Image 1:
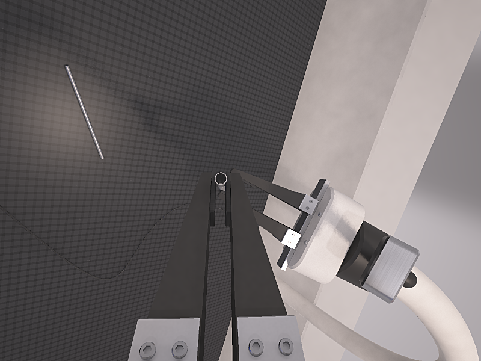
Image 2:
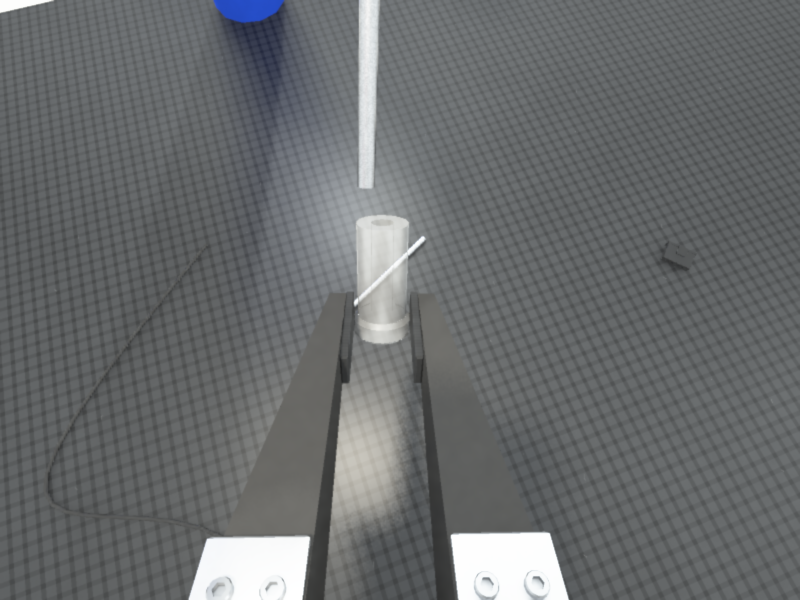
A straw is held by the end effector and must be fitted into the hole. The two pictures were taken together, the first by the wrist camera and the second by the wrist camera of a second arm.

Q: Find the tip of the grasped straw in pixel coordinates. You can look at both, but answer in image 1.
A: (220, 185)
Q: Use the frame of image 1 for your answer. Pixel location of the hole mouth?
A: (226, 182)
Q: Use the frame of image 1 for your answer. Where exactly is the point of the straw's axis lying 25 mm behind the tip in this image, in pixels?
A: (220, 184)
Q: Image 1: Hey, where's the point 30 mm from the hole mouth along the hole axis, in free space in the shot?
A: (225, 181)
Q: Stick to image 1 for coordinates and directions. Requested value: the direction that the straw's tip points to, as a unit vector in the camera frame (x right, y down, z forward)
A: [-0.07, 0.04, 1.00]
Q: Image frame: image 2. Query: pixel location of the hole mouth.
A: (382, 222)
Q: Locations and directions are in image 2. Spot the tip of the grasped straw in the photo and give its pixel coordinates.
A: (366, 186)
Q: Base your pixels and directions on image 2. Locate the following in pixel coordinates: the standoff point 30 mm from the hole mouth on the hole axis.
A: (383, 115)
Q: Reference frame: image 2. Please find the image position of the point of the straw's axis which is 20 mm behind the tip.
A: (367, 114)
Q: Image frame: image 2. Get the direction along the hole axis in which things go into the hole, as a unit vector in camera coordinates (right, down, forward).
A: [-0.02, 0.89, 0.45]
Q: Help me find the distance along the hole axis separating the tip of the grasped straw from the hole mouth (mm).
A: 10
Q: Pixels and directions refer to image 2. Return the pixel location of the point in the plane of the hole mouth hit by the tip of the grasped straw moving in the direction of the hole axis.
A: (366, 219)
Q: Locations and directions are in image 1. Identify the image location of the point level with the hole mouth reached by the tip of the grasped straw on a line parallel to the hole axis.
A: (221, 185)
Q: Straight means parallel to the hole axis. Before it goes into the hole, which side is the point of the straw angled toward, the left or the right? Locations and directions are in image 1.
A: It's angled toward the left.
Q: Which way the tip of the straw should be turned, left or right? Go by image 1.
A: It should be turned to the right.
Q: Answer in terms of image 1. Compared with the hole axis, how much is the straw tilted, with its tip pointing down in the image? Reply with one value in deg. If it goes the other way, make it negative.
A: 1
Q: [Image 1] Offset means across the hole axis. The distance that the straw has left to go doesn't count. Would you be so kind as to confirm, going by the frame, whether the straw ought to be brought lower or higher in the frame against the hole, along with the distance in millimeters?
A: Higher, 3 mm
